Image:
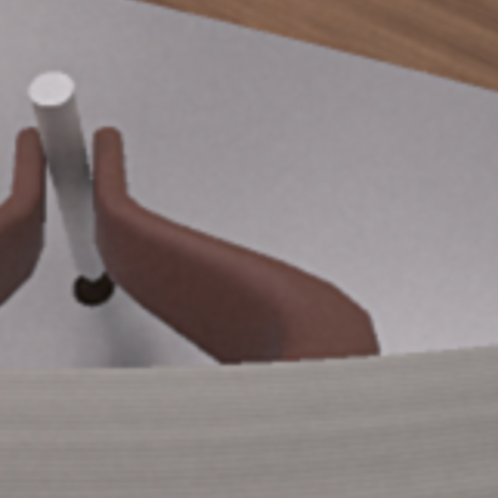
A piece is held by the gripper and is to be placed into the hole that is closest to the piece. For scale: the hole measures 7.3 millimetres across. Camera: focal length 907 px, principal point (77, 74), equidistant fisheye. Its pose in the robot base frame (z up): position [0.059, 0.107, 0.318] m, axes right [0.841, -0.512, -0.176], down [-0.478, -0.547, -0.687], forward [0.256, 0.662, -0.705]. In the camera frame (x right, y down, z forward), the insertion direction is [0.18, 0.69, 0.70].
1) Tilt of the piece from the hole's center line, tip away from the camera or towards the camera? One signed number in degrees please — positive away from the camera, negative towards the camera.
3
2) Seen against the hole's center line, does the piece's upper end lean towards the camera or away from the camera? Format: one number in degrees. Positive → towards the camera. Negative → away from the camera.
3
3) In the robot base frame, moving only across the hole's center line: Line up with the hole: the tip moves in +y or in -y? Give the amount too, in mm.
-y, 2.3 mm
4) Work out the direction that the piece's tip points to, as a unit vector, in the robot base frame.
[-0.02, 0.05, -1.00]
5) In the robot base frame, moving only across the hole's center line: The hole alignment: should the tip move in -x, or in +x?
-x
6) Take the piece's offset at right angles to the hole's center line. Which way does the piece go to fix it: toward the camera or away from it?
Toward the camera, 2.6 mm.
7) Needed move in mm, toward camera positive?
2.6 mm
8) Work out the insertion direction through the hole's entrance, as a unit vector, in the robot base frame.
[0.00, 0.00, -1.00]
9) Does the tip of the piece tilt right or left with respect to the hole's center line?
left
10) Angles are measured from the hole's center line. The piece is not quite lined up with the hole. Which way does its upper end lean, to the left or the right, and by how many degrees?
To the right, 2°
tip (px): (93, 271)
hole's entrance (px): (93, 288)
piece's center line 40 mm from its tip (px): (58, 121)
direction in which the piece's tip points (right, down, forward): [0.13, 0.67, 0.73]
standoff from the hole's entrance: 0.7 mm
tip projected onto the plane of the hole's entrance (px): (93, 274)
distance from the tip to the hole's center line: 2.7 mm
